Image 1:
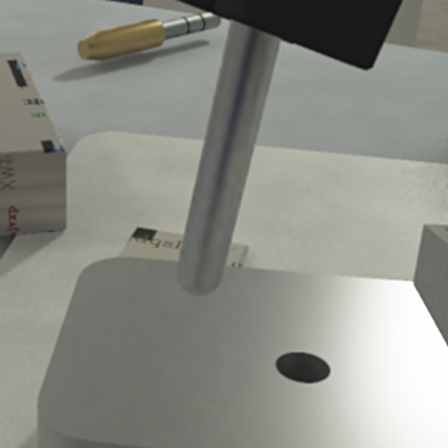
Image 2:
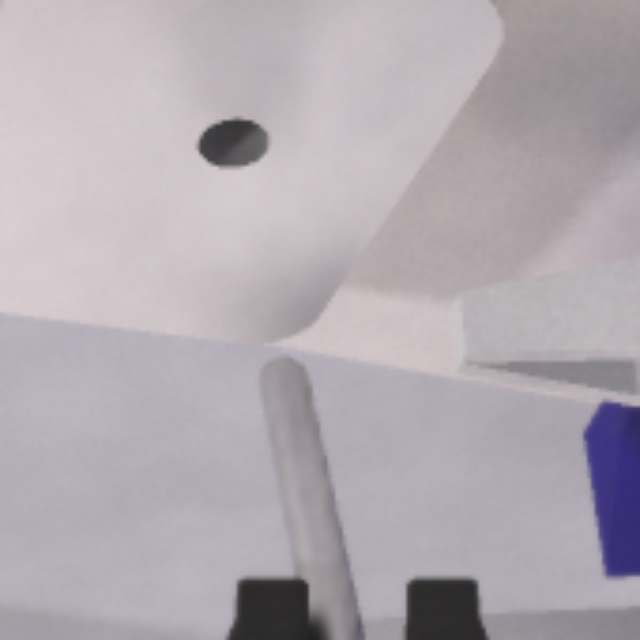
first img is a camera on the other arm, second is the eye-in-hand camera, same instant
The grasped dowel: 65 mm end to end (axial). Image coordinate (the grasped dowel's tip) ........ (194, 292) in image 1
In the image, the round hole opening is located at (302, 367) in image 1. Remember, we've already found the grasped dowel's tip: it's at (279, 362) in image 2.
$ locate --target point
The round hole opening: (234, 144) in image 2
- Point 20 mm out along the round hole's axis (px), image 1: (320, 244)
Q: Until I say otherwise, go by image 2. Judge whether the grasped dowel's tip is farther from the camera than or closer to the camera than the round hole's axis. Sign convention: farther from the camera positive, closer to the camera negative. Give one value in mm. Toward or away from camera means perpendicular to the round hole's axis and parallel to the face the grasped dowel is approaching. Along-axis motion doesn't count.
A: 18.3
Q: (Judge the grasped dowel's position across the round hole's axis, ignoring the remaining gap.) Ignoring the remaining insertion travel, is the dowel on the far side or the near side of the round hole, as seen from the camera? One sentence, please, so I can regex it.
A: It is on the far side.
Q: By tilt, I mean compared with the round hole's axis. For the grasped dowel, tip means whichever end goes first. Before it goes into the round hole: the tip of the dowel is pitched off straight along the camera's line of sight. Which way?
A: Away from the lens
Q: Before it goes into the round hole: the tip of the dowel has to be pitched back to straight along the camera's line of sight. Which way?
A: Toward the lens
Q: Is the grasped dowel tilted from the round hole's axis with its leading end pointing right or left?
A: Left
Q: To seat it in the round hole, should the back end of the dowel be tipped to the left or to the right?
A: left
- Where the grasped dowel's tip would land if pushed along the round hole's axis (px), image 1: (187, 394)
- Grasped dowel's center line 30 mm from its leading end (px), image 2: (324, 583)
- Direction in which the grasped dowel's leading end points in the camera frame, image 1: [-0.12, 0.86, 0.49]
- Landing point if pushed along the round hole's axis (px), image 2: (263, 245)
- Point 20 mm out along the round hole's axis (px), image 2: (254, 299)
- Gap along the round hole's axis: 16.3 mm
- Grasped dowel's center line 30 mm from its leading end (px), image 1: (245, 74)
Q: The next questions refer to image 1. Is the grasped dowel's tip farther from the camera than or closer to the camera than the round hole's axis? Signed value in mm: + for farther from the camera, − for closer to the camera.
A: -10.1
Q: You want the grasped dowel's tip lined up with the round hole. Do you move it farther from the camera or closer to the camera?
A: Farther
